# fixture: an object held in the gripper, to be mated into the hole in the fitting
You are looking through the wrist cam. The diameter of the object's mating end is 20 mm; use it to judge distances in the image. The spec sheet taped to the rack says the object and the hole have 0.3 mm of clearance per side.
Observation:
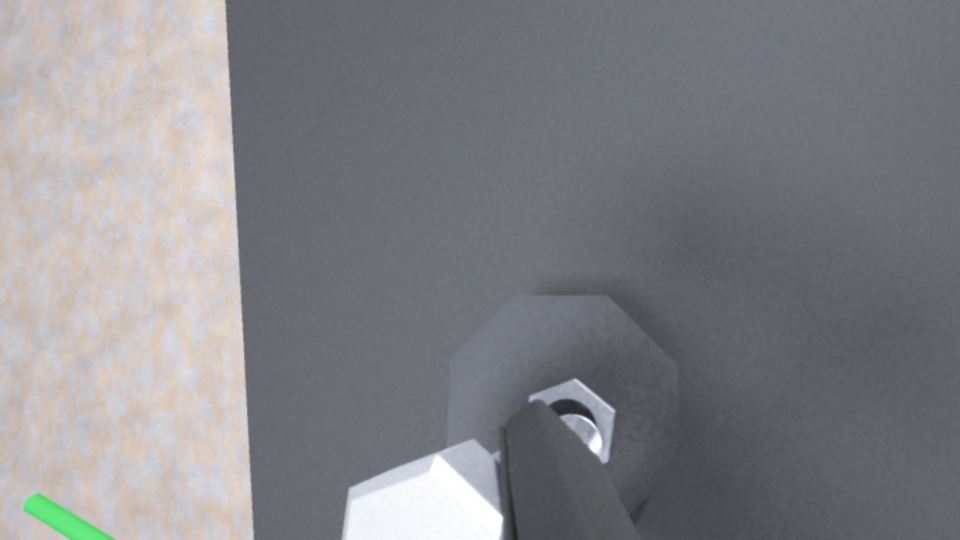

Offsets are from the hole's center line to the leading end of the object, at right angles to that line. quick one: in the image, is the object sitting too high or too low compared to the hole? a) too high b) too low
b
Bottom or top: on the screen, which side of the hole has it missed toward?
bottom
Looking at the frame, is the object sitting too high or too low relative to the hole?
Too low
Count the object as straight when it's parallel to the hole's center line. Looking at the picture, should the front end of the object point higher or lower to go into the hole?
lower
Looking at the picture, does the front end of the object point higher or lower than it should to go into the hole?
higher
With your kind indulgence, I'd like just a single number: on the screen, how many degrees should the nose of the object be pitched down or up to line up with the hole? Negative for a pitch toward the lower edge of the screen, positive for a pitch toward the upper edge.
-6°
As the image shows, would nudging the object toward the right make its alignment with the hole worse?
Yes
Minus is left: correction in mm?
-3 mm
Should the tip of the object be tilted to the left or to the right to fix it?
The tip should be tilted to the left.
